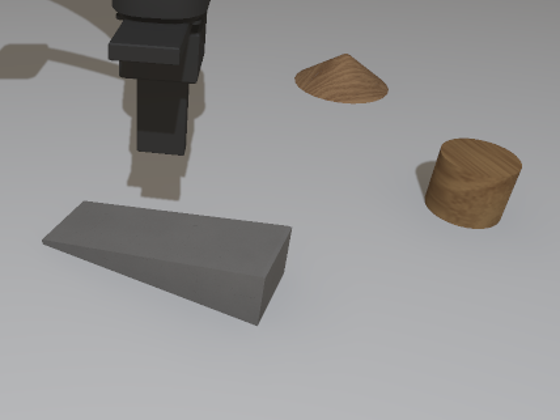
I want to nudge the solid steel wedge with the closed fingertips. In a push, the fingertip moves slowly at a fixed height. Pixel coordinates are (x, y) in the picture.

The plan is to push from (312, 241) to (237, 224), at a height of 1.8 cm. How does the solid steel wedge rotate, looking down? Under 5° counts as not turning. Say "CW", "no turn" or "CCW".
no turn
